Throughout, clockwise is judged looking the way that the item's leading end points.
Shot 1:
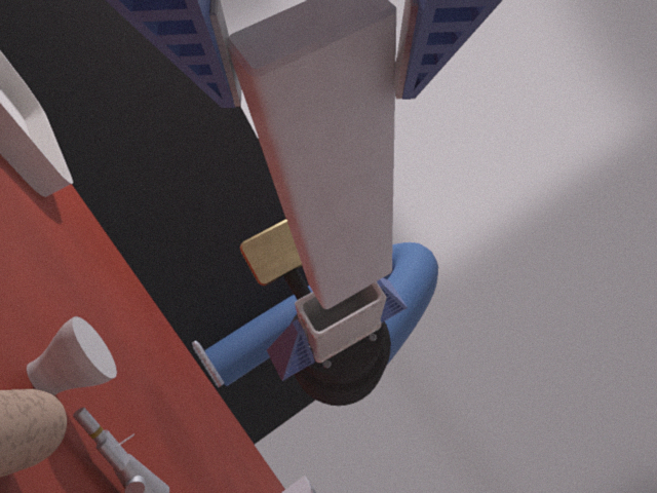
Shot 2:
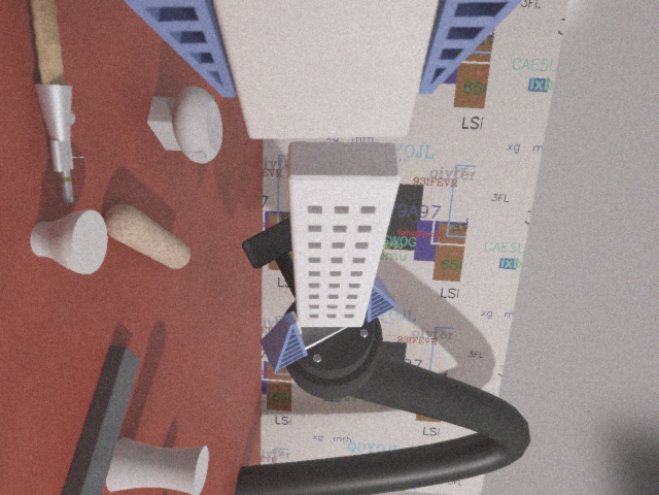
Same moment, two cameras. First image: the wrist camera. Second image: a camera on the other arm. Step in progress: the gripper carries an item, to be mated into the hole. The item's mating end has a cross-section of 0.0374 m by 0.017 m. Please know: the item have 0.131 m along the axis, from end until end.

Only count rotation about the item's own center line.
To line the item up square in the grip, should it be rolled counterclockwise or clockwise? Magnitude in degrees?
Clockwise, 27 deg
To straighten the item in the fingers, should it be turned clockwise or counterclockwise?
Clockwise
